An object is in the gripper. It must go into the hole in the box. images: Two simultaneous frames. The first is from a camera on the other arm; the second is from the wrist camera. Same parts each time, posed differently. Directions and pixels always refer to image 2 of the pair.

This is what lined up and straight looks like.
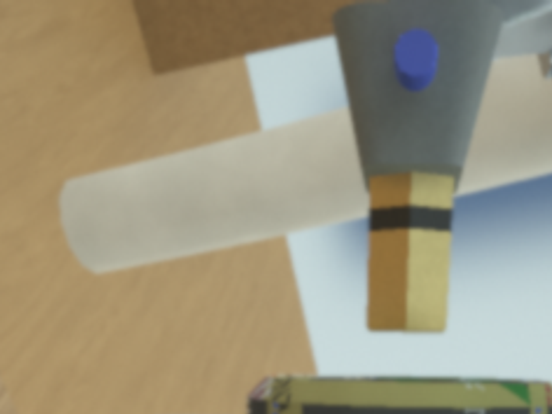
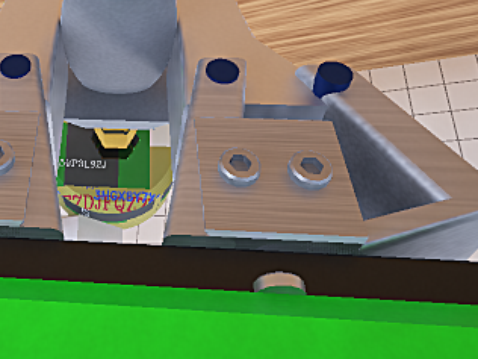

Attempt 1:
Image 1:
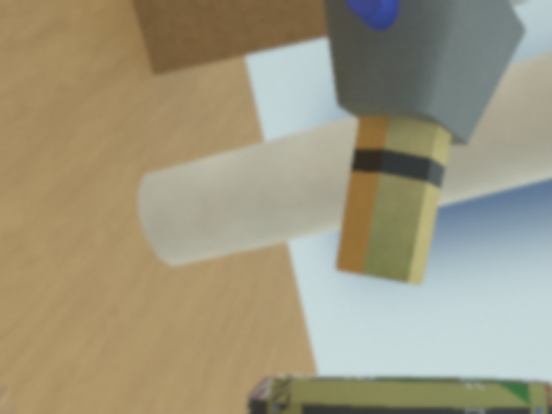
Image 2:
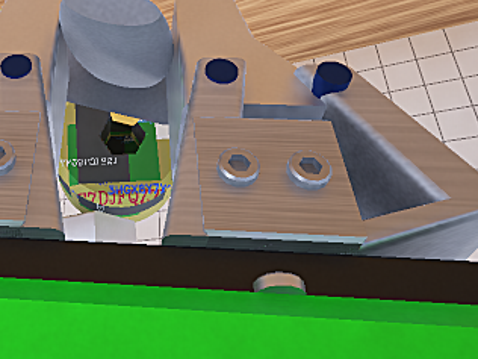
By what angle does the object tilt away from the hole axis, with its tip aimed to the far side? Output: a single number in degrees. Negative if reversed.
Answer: 9
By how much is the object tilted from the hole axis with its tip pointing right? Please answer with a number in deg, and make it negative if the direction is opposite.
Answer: 3
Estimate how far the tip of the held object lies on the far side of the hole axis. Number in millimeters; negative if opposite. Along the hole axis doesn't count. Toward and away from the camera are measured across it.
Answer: 4
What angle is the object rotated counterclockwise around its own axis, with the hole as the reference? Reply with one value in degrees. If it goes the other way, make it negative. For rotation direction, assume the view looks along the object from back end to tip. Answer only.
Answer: -18
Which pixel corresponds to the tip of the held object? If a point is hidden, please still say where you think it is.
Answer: [127, 106]
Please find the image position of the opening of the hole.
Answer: [122, 134]

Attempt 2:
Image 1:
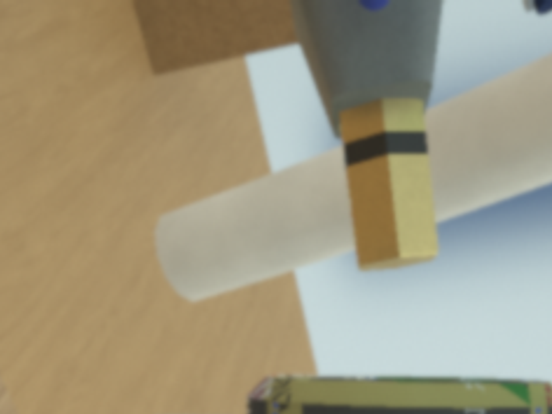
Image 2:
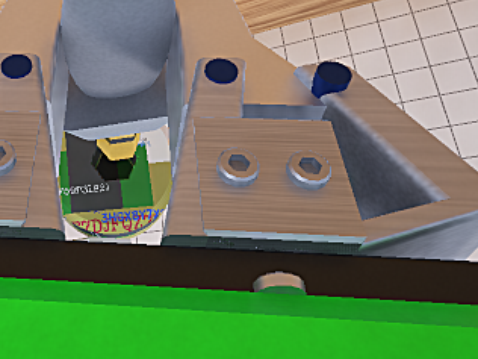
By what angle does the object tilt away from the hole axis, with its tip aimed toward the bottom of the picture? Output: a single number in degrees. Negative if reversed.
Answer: 9
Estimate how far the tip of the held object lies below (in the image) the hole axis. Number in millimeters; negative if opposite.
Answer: -1
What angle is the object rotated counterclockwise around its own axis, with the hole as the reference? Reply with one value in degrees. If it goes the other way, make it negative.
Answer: 4
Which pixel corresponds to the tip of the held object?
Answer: [118, 142]
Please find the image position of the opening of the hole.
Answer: [114, 159]

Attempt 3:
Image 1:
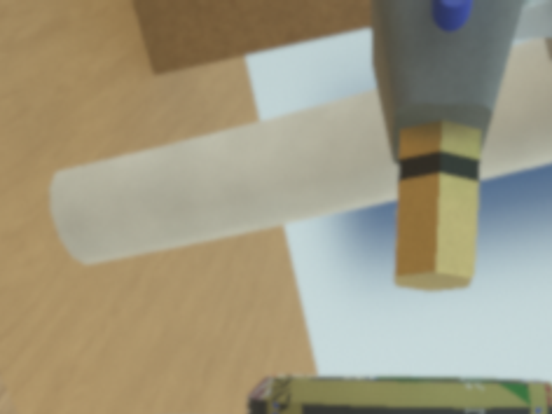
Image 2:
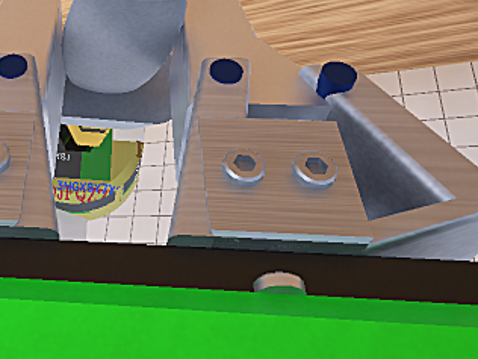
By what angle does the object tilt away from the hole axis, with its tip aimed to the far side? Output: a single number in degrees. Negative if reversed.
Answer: 2
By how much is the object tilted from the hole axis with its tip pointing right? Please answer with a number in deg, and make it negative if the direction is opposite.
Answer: -8
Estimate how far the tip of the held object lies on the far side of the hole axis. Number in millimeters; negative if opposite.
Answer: -3
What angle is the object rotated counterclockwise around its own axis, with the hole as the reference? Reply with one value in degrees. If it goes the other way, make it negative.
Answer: 1
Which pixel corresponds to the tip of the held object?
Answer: [88, 128]
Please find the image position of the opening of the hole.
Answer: [79, 131]

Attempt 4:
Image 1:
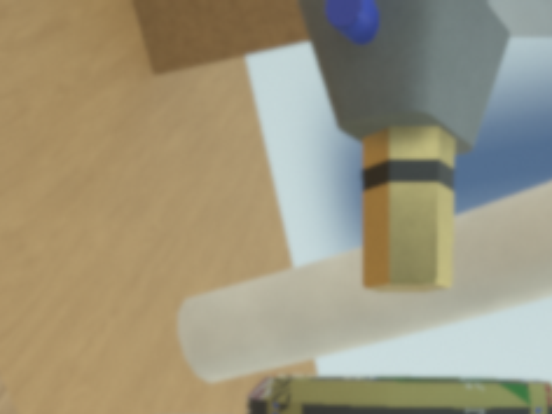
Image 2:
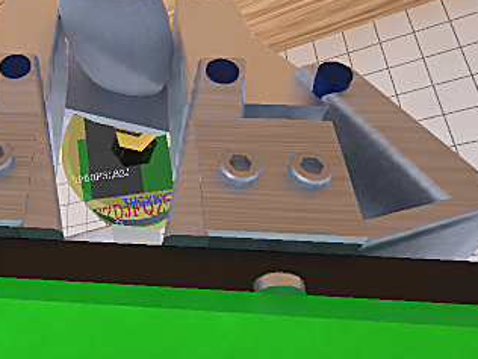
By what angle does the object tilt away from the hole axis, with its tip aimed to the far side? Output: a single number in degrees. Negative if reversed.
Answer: -1
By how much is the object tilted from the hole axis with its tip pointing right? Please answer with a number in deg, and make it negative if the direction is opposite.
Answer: -3
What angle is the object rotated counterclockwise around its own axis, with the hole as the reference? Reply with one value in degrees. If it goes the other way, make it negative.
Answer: -22
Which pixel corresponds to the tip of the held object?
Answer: [135, 131]
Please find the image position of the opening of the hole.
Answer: [133, 144]
